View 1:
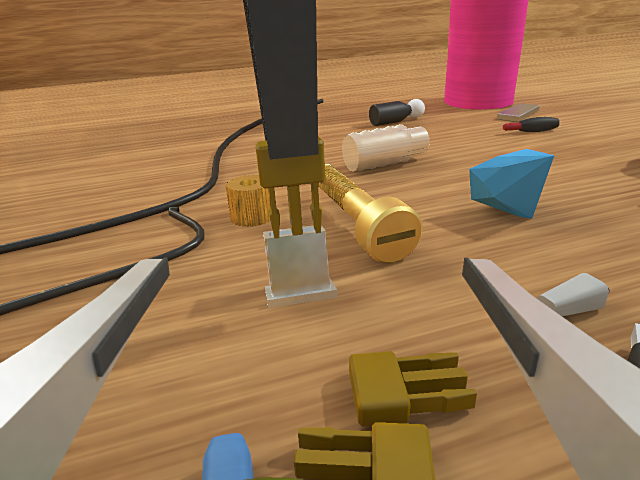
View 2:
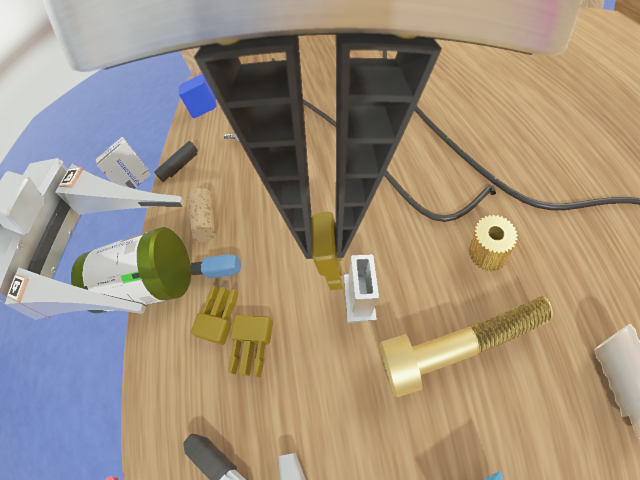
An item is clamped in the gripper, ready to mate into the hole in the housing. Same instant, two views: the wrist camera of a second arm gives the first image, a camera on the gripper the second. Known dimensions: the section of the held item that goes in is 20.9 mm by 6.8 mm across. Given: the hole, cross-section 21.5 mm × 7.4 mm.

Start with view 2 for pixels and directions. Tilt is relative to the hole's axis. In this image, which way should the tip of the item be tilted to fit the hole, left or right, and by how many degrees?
Left, 10.6 degrees

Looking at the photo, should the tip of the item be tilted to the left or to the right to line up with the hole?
To the left.

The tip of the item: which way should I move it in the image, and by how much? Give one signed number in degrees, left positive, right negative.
10.6°

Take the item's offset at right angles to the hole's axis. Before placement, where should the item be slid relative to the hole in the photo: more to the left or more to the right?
It should be slid more to the right.

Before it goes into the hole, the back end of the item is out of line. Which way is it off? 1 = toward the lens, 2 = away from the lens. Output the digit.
1

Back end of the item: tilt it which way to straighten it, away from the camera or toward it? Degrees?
Away from the camera, 2.2°

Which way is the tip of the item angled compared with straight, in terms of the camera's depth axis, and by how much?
Away from the camera, 2.2°

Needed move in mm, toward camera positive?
-3 mm

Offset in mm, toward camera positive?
3 mm
